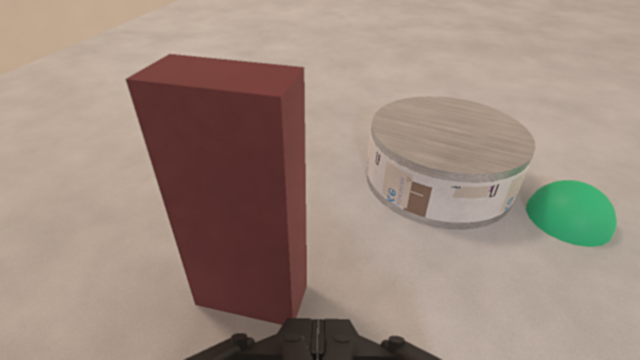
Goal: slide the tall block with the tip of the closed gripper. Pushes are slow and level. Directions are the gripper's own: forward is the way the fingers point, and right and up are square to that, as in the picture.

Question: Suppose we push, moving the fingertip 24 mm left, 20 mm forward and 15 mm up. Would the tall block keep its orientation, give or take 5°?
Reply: No

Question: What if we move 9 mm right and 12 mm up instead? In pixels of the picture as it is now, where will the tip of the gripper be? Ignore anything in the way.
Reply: (346, 316)

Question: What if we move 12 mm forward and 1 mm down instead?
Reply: (317, 337)

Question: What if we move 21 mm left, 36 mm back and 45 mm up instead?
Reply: (231, 233)
